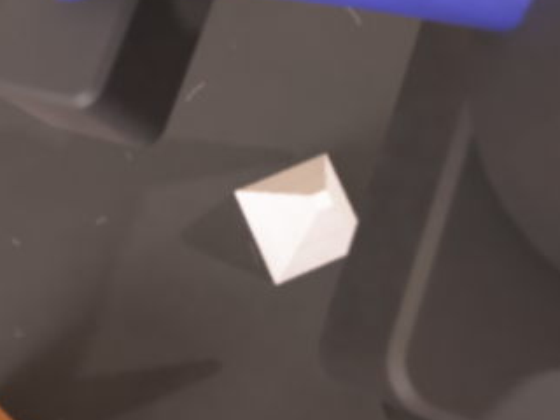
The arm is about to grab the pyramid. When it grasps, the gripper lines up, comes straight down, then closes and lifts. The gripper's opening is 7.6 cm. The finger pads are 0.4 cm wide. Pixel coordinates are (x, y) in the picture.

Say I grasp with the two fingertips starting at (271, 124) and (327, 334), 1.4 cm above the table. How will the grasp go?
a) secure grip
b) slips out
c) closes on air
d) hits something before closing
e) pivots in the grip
a
